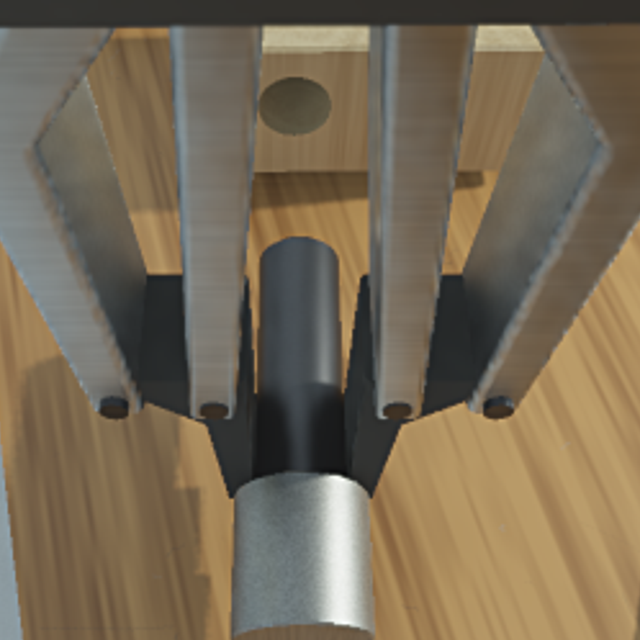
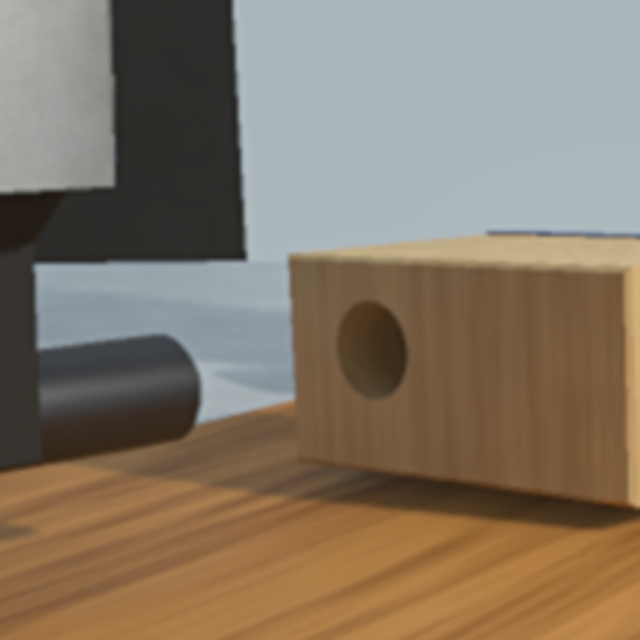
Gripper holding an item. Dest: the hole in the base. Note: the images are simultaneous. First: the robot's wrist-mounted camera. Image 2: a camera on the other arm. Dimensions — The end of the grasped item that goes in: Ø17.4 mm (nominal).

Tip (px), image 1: [298, 256]
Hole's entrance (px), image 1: [294, 107]
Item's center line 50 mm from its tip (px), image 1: [300, 464]
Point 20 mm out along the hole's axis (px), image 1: [295, 169]
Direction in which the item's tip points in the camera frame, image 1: [0.01, -0.89, 0.45]
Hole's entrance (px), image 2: [371, 350]
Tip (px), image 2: [174, 386]
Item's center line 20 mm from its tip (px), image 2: [69, 403]
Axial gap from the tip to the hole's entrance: 4.4 cm
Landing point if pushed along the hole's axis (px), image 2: [374, 355]
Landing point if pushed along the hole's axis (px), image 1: [297, 110]

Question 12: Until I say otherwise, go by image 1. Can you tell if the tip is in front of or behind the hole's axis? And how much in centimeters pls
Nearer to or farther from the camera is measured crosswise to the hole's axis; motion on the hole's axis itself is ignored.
Behind, 0.1 cm

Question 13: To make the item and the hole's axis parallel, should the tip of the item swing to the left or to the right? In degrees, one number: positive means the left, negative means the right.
0.0
